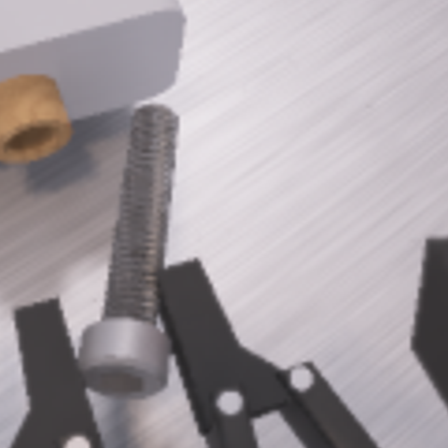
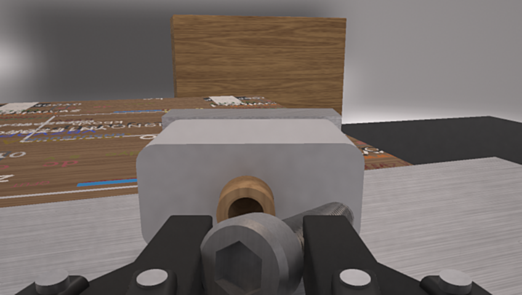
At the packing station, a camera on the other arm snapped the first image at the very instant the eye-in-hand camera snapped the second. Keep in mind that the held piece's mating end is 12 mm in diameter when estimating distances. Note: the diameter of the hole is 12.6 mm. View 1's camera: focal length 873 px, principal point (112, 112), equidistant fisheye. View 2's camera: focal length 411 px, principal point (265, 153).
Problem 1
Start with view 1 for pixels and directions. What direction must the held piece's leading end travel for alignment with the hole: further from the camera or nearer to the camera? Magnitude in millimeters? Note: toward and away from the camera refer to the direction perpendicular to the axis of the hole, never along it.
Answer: 5.3 mm nearer
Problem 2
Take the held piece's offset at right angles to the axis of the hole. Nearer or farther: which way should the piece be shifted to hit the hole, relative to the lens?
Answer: Nearer
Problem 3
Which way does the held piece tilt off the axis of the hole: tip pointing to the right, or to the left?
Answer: Right
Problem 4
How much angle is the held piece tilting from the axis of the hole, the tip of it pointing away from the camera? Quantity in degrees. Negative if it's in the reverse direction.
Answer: 20
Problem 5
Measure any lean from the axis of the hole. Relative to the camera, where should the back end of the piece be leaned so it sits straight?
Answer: Away from the camera
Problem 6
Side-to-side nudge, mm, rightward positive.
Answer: -30.6 mm
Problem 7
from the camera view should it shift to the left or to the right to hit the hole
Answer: to the left
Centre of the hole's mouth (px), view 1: (32, 142)
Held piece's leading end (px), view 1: (156, 118)
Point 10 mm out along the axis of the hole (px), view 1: (43, 177)
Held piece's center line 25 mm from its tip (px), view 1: (145, 197)
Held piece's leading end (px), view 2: (337, 218)
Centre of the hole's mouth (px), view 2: (245, 215)
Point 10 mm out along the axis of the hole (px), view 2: (245, 228)
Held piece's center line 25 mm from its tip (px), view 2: (315, 230)
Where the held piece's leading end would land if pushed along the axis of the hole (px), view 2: (335, 215)
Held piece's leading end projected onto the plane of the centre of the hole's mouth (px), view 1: (152, 109)
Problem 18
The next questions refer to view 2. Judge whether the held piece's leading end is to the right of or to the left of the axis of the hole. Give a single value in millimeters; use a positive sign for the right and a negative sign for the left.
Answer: 30.4
